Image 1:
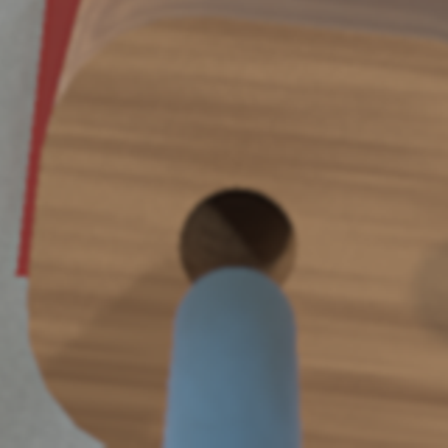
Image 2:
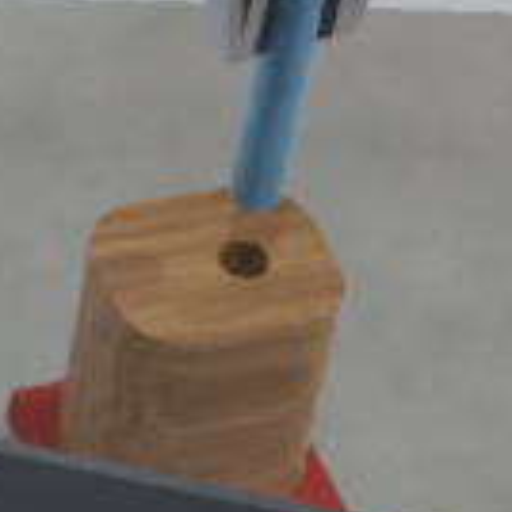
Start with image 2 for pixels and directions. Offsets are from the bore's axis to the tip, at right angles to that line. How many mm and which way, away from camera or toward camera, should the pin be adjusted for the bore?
0.7 mm toward the camera.
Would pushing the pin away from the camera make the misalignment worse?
Yes
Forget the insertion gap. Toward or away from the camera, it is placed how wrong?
Too far away from the camera
